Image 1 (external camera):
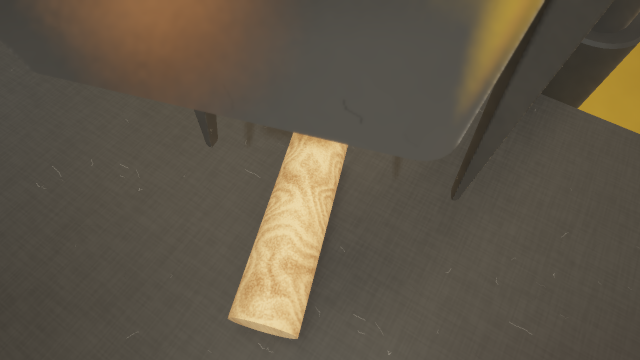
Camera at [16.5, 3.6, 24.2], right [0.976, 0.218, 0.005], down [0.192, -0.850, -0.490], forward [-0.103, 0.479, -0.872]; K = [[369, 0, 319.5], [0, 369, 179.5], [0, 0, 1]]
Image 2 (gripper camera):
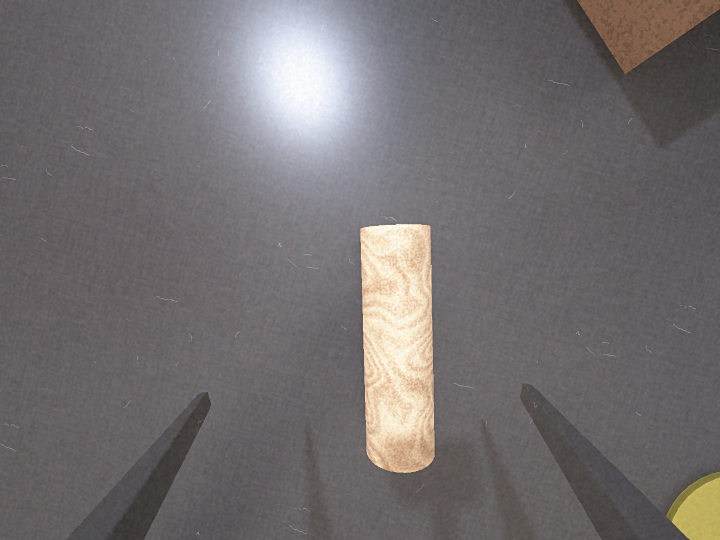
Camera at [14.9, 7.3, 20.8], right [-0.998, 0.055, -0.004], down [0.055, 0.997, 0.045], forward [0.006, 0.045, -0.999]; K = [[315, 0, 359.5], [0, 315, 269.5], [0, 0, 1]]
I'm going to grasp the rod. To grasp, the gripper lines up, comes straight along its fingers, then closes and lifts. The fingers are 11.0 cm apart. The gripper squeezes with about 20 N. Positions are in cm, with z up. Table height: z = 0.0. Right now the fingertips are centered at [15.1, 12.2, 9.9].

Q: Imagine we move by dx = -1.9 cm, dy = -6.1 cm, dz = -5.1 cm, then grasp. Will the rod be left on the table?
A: Yes

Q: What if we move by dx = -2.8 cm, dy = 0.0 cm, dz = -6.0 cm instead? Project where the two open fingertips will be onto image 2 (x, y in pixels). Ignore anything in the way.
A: [313, 345] and [515, 340]

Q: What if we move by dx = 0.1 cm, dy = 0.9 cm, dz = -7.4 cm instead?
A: [268, 355] and [455, 350]

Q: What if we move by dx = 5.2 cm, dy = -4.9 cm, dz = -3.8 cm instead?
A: [129, 265] and [364, 258]
